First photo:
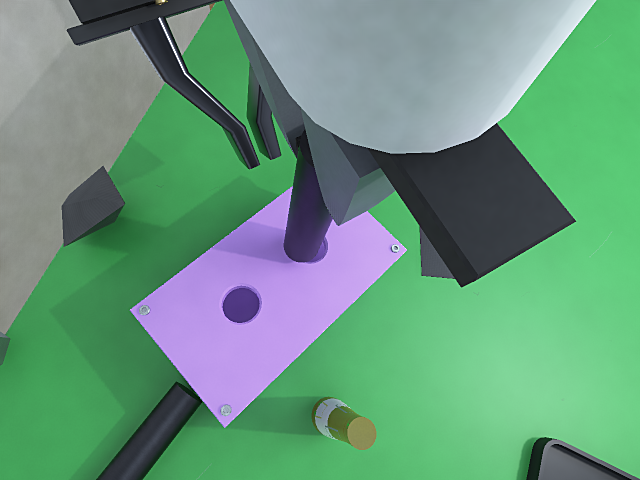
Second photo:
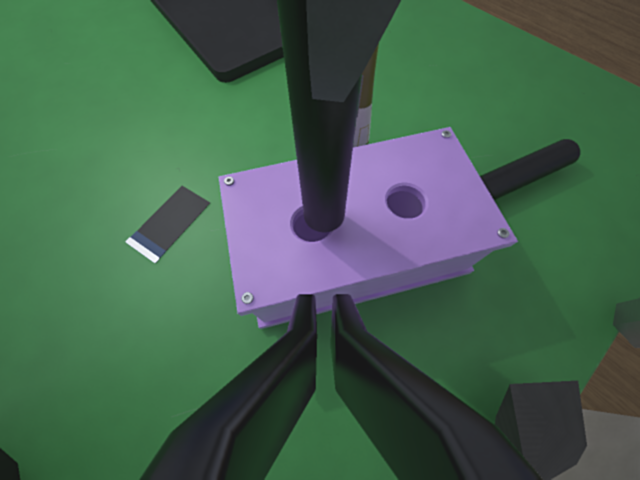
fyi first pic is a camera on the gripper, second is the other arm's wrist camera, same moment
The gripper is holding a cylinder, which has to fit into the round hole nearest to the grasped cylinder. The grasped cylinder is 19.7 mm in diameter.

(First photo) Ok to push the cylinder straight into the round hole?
No. Move the cylinder 4 mm right and 4 mm to the far side. Then slide it straight in.
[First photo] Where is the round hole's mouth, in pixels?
[309, 245]
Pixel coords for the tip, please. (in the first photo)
[301, 245]
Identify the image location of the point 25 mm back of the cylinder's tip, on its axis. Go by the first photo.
[306, 229]
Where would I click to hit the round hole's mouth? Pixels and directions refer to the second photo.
[312, 222]
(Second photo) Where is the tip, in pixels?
[324, 214]
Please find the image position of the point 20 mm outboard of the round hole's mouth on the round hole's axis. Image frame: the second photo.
[310, 201]
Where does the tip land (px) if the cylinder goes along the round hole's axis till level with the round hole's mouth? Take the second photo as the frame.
[324, 221]
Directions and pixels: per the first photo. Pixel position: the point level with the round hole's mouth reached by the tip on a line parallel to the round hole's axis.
[300, 250]
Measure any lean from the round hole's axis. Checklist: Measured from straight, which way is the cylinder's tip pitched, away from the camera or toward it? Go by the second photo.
The tip is pitched 2.0° toward the camera.
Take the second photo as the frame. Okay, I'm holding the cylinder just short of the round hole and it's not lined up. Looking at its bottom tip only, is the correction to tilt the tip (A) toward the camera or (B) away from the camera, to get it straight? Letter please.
B
